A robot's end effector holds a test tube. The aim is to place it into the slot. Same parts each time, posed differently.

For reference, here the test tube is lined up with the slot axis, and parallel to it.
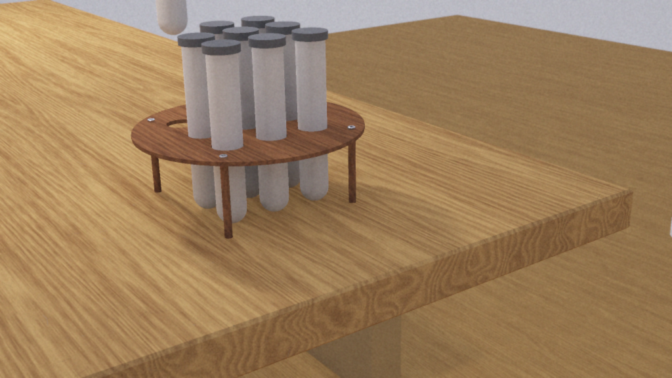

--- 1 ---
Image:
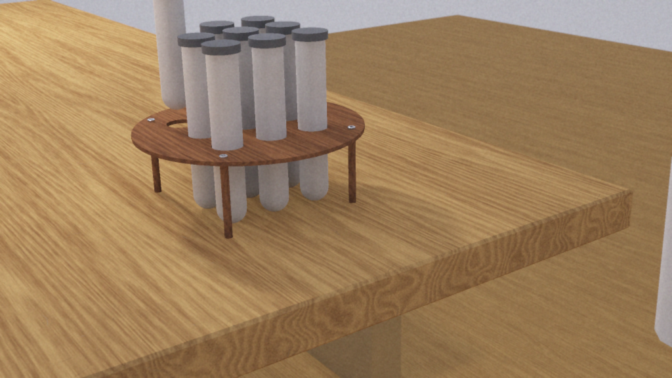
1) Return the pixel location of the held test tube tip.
[177, 109]
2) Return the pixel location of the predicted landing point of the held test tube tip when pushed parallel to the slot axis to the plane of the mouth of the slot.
[178, 123]
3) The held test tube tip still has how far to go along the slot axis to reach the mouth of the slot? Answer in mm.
10 mm

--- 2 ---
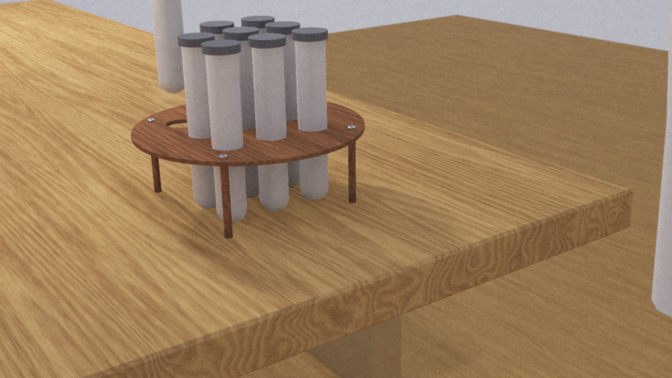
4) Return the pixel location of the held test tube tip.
[174, 92]
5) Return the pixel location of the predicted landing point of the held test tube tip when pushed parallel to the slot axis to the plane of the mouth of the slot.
[177, 121]
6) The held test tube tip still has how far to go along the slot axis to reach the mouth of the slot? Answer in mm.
20 mm

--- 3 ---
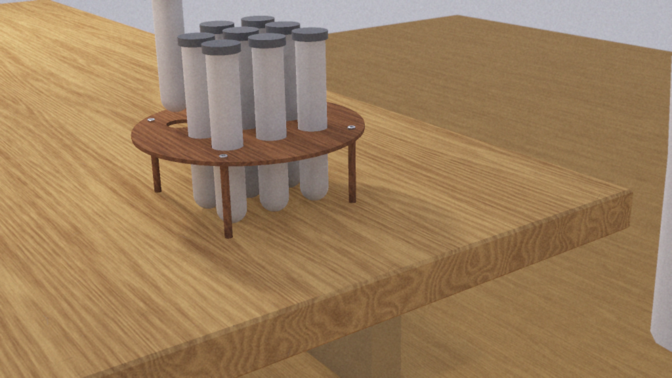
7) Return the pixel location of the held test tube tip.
[176, 111]
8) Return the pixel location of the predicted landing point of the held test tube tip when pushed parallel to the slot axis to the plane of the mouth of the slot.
[177, 122]
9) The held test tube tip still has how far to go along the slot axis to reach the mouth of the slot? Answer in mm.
8 mm

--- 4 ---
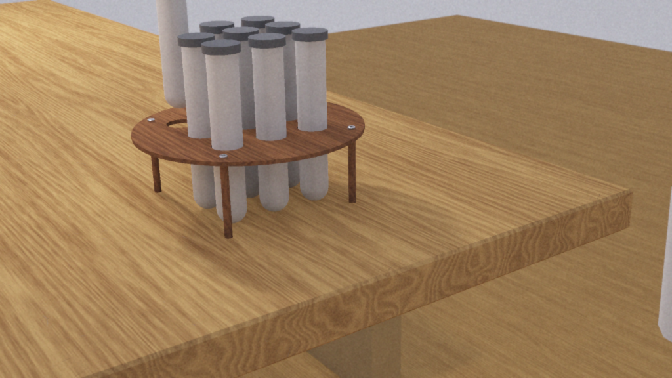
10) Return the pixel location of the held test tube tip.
[180, 107]
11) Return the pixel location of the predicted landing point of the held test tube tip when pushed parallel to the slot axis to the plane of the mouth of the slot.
[181, 123]
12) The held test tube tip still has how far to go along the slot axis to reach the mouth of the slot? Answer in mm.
11 mm

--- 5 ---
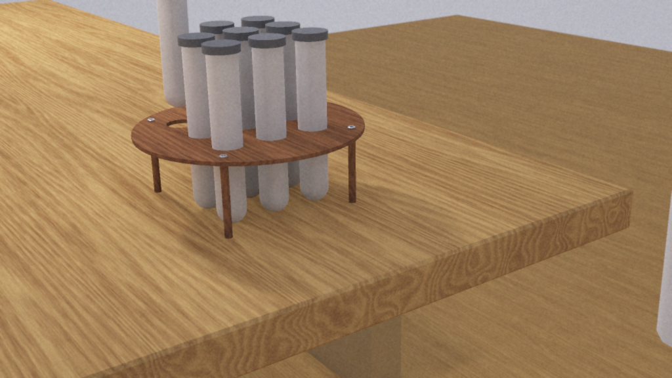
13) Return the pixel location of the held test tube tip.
[179, 107]
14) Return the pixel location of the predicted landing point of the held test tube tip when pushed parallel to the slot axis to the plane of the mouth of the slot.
[181, 123]
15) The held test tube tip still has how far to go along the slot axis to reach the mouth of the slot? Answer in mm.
11 mm

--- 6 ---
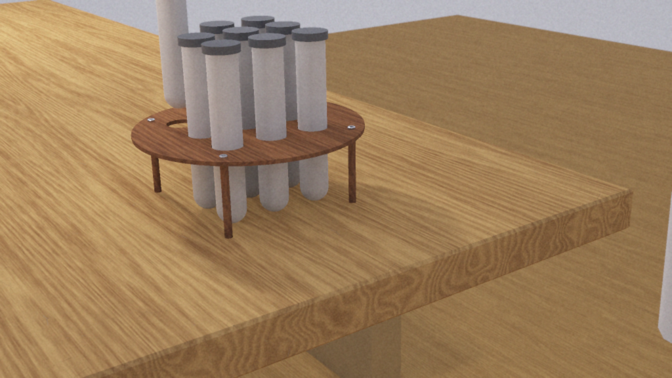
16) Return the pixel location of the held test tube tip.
[179, 107]
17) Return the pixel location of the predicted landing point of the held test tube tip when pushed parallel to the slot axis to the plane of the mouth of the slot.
[181, 123]
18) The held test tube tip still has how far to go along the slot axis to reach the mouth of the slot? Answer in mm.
11 mm

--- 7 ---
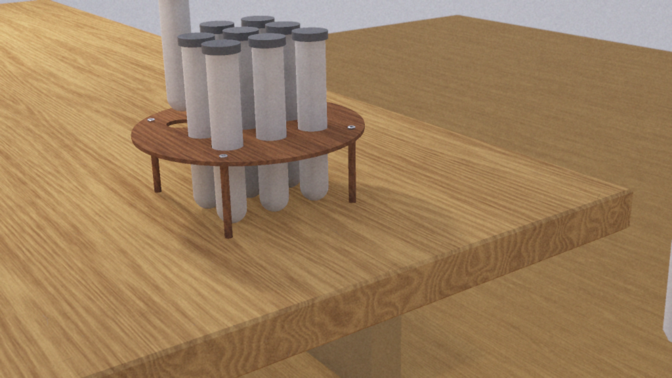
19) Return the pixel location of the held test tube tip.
[182, 110]
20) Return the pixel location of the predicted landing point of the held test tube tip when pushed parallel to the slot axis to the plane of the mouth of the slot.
[183, 123]
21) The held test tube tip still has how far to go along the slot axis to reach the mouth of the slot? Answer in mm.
9 mm
